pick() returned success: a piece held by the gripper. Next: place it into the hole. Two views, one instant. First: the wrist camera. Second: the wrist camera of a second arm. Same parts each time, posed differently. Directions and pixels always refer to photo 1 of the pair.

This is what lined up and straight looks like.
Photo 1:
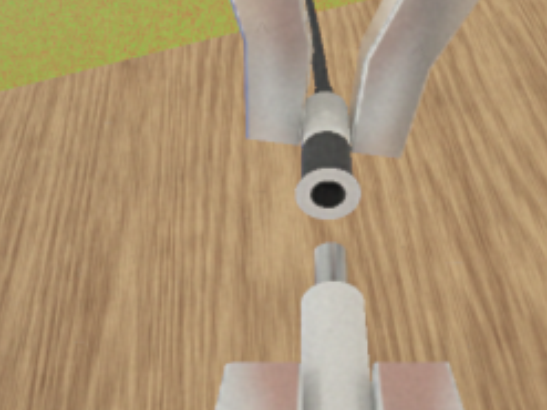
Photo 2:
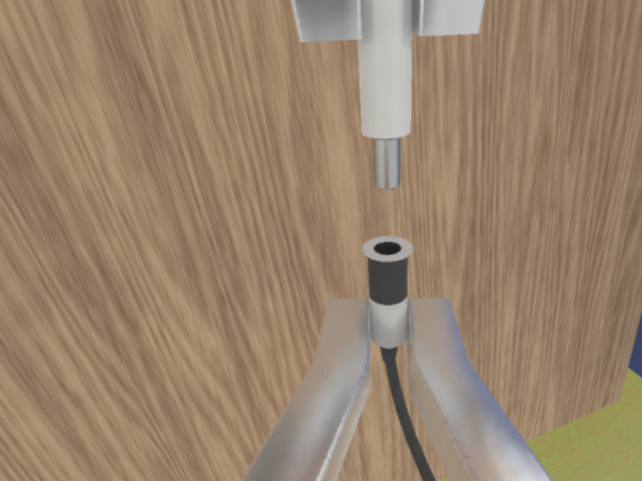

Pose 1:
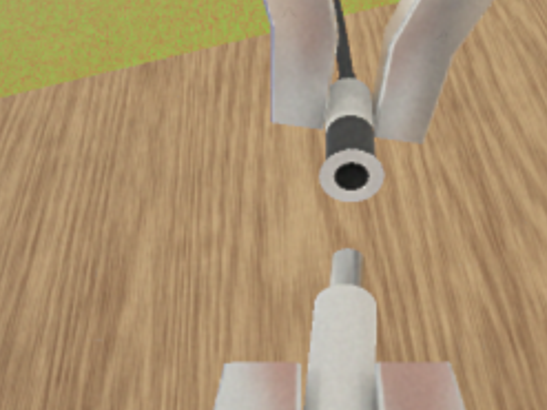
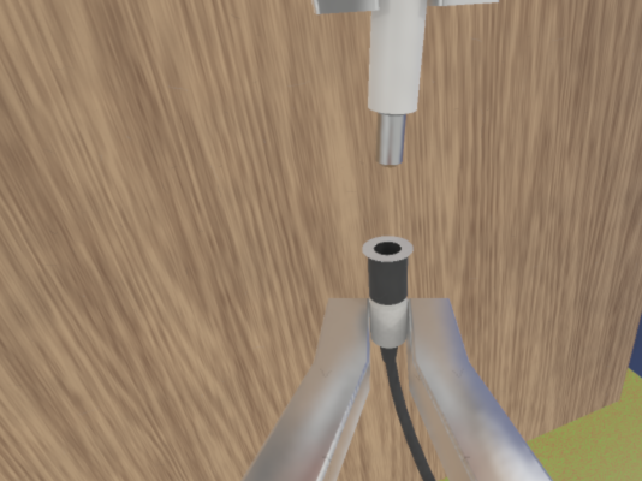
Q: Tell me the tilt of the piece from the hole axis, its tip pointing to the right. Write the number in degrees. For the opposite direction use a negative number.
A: 4

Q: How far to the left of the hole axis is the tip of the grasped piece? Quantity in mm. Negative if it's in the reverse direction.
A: 1

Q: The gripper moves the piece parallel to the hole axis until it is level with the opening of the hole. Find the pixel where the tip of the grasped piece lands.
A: [346, 187]

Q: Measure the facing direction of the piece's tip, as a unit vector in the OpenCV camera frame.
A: [0.07, -0.68, 0.73]

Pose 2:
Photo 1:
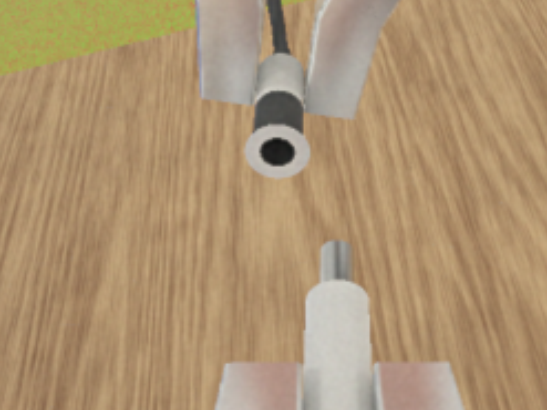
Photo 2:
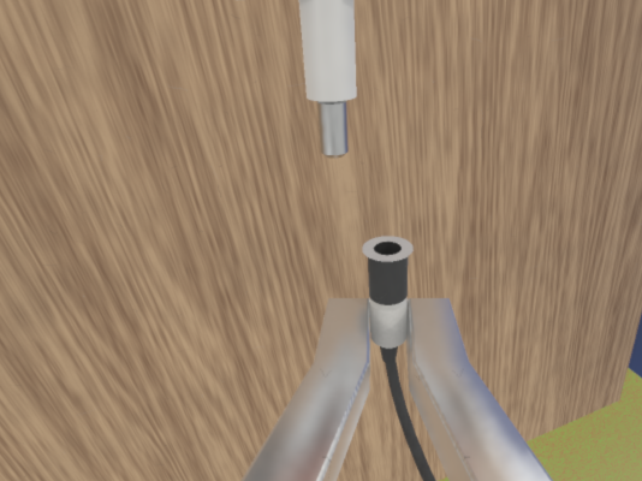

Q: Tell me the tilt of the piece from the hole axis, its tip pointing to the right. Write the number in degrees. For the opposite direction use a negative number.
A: 1

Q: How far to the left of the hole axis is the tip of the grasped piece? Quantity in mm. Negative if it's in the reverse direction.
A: -10

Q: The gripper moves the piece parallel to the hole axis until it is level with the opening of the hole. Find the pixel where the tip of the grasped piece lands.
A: [334, 168]

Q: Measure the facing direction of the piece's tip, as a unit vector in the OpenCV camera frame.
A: [0.01, -0.73, 0.68]

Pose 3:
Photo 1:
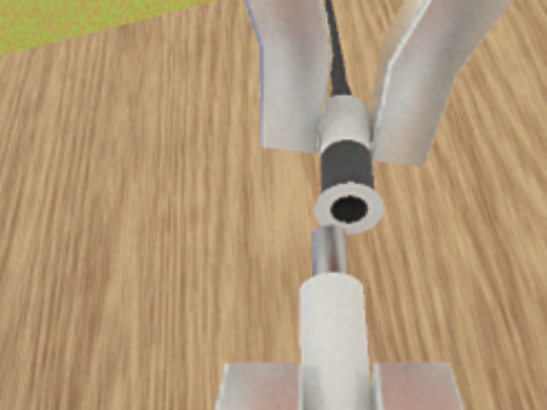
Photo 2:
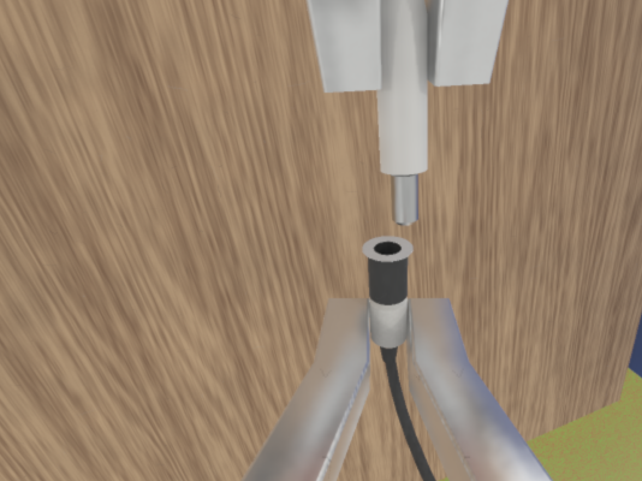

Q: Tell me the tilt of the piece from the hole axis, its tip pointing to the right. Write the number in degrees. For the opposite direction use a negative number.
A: 0

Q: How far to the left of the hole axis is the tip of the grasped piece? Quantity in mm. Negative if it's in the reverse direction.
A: 3

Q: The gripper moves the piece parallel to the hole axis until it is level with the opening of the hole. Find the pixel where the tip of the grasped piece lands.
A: [327, 201]

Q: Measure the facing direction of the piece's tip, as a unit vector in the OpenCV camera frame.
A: [-0.03, -0.83, 0.56]

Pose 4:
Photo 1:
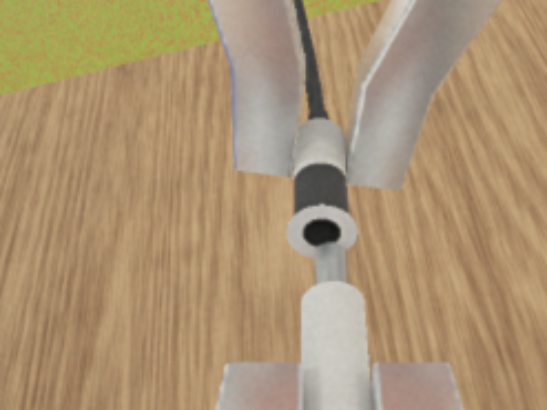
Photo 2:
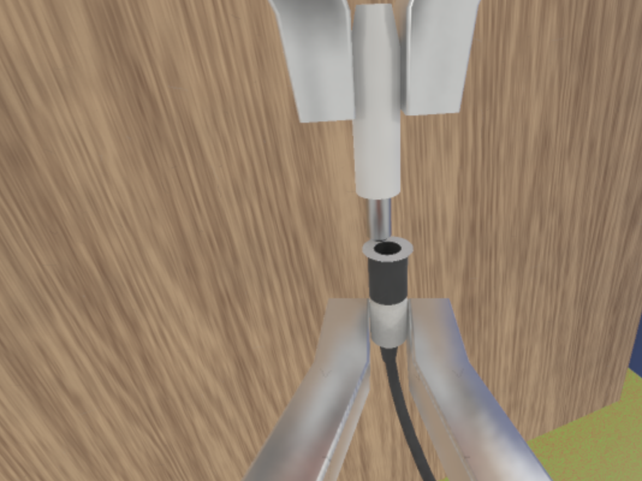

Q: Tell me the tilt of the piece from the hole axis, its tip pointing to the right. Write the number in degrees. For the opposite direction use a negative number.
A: 0

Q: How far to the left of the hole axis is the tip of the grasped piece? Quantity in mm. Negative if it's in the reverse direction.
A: -1

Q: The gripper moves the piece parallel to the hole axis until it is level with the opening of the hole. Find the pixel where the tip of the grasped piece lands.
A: [330, 246]

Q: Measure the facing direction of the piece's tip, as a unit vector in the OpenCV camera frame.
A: [-0.02, -0.72, 0.69]

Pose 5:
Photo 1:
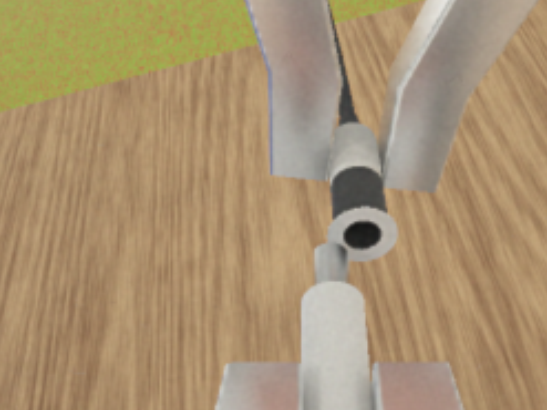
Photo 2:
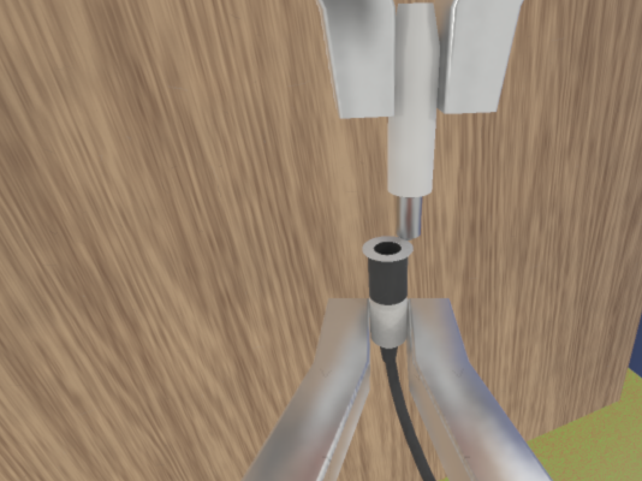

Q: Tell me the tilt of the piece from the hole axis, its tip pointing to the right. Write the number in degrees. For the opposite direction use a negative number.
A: 1

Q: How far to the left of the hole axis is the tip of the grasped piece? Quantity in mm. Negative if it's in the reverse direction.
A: 5

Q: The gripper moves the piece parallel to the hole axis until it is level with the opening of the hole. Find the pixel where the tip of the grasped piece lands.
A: [330, 246]

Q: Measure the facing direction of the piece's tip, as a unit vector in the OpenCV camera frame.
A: [-0.02, -0.72, 0.69]
